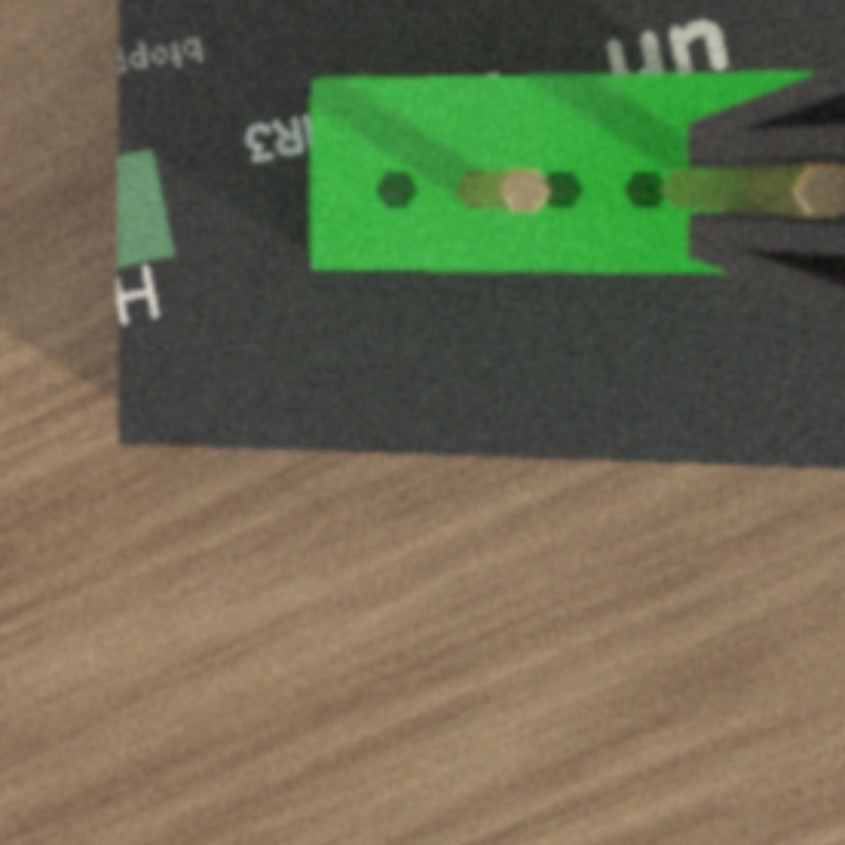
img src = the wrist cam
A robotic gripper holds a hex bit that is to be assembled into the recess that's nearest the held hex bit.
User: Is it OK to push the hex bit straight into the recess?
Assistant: Yes. It's lined up and straight, so slide it straight in.

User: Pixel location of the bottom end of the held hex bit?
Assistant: (682, 188)

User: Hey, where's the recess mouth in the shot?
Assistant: (646, 189)

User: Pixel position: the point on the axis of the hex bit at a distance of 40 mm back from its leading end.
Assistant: (812, 190)

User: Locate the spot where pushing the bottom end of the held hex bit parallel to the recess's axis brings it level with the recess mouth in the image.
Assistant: (647, 188)

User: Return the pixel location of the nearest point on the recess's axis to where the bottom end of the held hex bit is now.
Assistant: (681, 189)

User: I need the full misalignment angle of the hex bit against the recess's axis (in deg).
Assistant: 0 degrees
